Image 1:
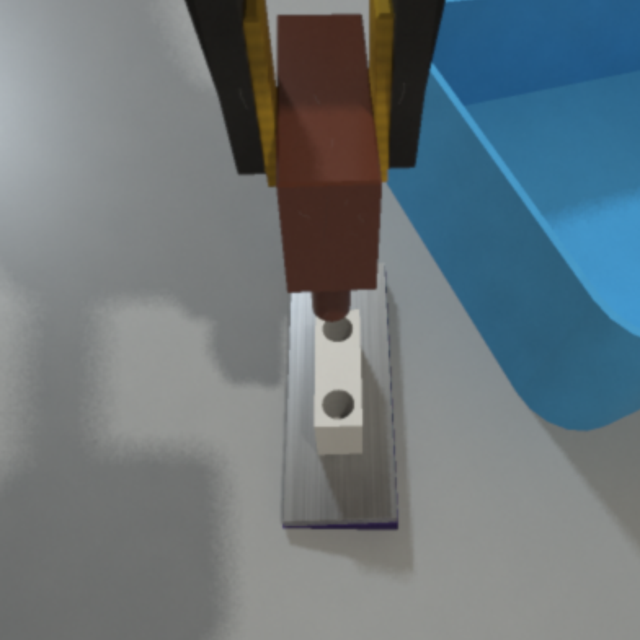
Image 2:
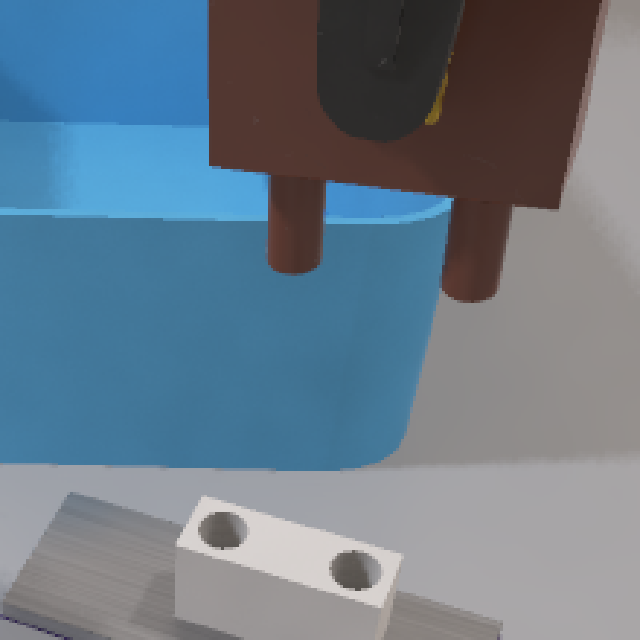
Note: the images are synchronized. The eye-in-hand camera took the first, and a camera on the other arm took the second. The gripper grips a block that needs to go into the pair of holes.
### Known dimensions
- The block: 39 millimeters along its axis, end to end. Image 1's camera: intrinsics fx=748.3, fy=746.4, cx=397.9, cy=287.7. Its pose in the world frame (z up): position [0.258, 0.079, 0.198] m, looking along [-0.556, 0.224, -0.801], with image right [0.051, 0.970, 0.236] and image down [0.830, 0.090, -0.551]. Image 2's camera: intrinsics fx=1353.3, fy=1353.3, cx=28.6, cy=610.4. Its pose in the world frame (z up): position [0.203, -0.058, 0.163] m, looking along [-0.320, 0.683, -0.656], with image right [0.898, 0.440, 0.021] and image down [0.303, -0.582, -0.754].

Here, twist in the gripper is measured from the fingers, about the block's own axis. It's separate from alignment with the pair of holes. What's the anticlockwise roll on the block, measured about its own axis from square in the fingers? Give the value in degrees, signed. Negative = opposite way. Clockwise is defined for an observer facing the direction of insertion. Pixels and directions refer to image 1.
0
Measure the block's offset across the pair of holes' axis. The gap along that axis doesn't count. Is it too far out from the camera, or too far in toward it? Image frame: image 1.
Too far in toward the camera, 7 mm.
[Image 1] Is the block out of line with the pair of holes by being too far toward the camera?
Yes
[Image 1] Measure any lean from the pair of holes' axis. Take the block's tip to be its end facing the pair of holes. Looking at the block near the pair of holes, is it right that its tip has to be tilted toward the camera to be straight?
No
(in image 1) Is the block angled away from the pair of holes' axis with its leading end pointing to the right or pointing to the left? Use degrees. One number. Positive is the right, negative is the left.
-1
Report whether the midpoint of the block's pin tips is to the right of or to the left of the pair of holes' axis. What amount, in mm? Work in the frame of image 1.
1 mm left
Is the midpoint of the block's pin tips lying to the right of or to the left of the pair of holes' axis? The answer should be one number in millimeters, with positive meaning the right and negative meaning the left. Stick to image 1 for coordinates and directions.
-1
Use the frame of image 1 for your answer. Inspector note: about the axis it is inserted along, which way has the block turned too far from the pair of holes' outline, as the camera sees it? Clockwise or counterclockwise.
counterclockwise
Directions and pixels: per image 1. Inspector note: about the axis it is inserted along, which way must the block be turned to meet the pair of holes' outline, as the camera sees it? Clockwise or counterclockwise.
clockwise
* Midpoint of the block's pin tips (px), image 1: (328, 261)
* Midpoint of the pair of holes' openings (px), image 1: (337, 365)
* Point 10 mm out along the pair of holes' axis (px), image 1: (336, 345)
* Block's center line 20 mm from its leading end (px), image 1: (326, 184)
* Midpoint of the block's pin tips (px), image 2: (379, 275)
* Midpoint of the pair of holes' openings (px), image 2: (288, 549)
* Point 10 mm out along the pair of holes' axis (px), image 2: (294, 505)
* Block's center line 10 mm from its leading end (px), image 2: (386, 202)
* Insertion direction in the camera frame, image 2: [0.07, 0.62, 0.78]
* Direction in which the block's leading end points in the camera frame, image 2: [0.11, 0.66, 0.75]
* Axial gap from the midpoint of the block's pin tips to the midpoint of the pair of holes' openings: 54 mm
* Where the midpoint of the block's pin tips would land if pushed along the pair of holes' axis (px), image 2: (331, 564)
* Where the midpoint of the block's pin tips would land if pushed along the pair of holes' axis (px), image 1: (337, 390)
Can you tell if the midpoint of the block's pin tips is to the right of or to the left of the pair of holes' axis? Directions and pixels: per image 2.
Right
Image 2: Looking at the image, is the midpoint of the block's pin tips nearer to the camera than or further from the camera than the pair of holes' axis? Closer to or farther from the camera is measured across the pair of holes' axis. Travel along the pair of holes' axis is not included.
Nearer
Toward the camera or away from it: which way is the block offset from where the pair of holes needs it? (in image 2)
Toward
